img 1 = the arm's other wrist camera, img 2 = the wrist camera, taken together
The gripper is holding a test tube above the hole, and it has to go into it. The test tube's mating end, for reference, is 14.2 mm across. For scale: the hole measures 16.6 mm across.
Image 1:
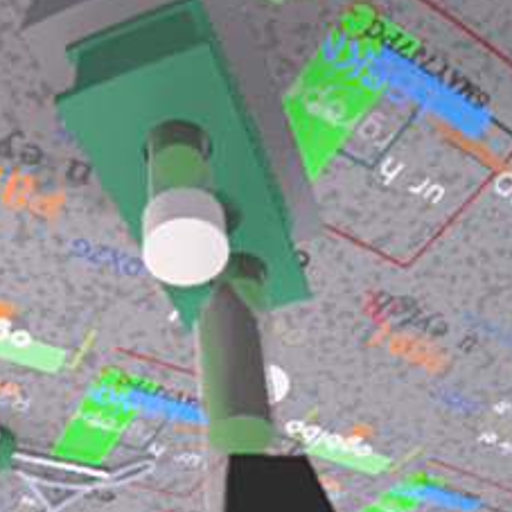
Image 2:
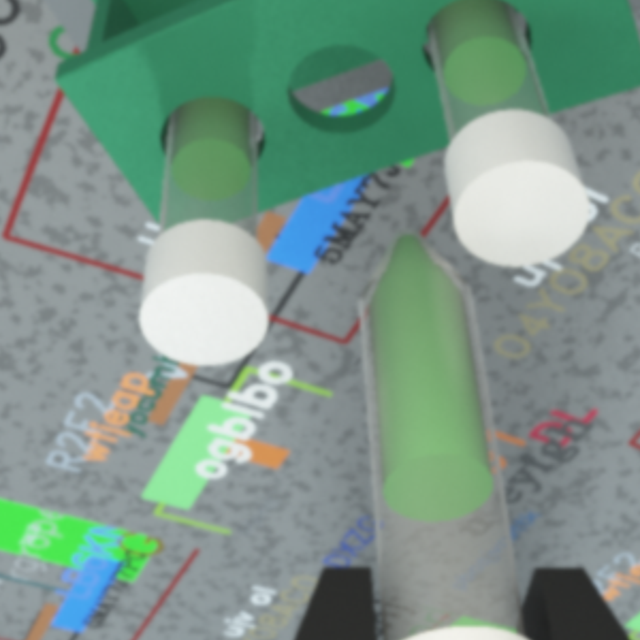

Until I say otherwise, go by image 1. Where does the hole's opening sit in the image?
(210, 215)

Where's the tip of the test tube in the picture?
(223, 284)

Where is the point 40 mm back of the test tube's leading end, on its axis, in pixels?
(240, 428)

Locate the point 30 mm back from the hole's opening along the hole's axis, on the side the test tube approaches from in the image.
(219, 290)

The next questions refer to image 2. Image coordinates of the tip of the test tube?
(407, 238)

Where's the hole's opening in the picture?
(341, 90)

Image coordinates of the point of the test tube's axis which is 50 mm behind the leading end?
(444, 550)

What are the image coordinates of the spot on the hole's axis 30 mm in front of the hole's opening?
(352, 209)

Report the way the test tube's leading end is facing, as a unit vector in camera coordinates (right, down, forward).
[0.00, -0.84, 0.55]

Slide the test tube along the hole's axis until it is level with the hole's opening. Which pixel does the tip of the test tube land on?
(386, 90)

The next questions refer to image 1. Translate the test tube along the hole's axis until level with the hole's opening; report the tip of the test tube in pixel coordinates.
(212, 194)

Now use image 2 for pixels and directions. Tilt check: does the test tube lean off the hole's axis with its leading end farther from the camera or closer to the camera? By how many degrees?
0.0°

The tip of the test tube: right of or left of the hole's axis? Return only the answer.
right
